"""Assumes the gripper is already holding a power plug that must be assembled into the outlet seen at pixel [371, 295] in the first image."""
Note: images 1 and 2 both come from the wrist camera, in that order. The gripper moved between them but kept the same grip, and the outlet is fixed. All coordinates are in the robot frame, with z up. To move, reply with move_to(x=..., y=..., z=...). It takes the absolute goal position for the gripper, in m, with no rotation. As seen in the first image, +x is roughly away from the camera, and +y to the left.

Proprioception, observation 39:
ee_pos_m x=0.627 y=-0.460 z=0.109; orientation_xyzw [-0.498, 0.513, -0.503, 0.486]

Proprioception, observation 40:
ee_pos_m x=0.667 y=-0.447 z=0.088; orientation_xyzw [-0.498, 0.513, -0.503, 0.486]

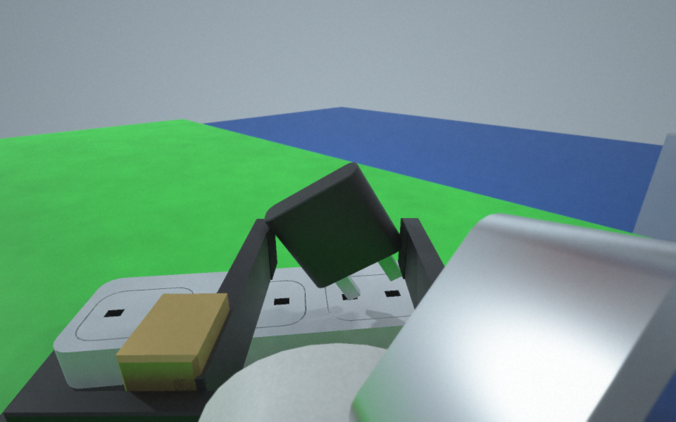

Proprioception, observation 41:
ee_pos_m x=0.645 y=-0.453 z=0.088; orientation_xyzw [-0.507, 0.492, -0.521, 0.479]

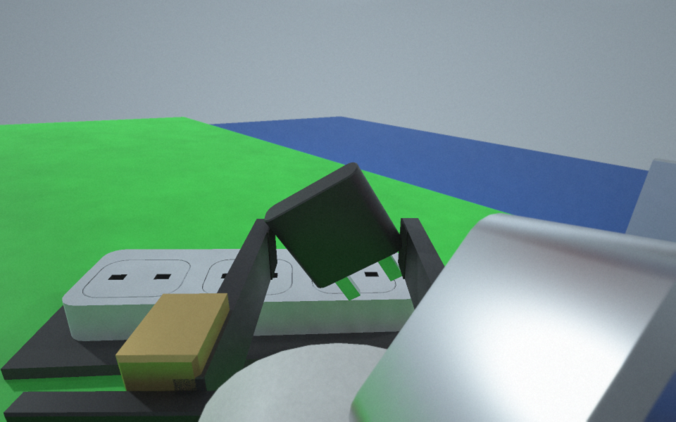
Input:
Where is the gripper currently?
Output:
x=0.645 y=-0.453 z=0.088

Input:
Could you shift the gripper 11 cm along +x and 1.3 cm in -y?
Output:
move_to(x=0.755, y=-0.466, z=0.088)

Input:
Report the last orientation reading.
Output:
[-0.507, 0.492, -0.521, 0.479]

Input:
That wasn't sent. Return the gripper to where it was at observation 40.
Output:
move_to(x=0.667, y=-0.447, z=0.088)
